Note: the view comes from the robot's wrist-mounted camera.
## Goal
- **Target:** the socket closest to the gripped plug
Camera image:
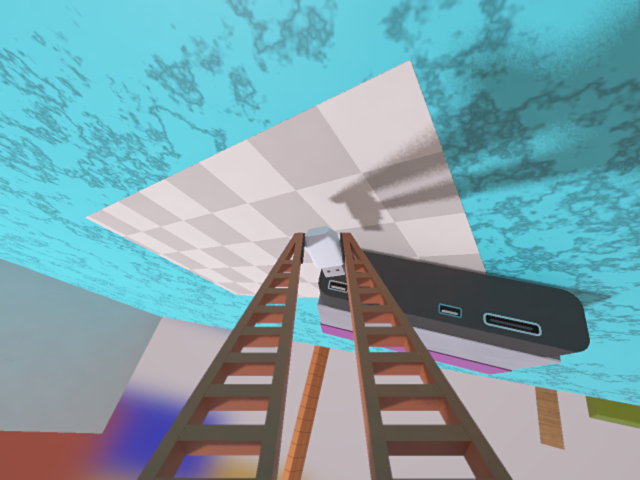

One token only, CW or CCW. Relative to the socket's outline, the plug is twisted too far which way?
CCW
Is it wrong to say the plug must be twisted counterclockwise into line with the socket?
Yes
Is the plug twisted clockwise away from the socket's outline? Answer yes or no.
No
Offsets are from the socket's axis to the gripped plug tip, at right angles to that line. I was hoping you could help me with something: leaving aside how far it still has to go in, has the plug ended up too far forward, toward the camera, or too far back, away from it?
forward
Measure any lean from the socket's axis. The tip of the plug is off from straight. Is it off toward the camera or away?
toward
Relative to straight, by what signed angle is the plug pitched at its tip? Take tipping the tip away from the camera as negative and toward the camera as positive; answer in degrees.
+13°
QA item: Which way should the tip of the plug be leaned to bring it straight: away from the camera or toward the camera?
The tip should be leaned 13° away from the camera.
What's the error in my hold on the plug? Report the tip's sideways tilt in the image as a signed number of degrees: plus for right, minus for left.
13°
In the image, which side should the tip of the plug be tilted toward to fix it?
Left
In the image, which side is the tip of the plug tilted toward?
Right
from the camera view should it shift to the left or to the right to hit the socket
to the right
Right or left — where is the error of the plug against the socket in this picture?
Left
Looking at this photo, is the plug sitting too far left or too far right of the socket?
It's sitting too far left.
